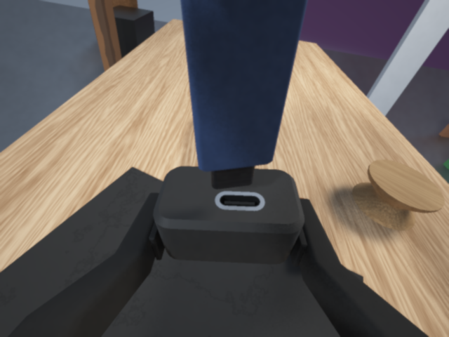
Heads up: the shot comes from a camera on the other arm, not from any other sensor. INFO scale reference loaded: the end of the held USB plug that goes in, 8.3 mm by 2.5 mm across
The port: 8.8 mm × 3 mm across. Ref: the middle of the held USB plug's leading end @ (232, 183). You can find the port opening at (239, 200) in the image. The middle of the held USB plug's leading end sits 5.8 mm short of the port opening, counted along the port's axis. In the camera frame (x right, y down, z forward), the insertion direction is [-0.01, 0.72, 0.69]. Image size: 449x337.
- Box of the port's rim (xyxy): [219, 194, 260, 207]
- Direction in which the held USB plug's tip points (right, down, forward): [-0.01, 0.72, 0.69]
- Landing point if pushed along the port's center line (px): (231, 201)
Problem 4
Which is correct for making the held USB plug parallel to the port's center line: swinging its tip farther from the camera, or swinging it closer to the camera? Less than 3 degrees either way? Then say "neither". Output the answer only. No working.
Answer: neither
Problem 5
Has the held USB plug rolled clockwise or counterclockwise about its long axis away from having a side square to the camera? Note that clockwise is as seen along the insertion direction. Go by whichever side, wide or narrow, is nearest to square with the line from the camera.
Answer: Counterclockwise
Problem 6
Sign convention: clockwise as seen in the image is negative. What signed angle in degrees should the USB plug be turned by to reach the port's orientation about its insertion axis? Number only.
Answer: -13
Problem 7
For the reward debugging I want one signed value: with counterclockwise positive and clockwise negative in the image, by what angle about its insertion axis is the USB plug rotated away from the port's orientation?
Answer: 13°
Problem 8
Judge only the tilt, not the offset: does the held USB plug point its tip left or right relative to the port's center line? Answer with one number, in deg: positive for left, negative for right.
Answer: 0
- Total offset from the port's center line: 1.9 mm
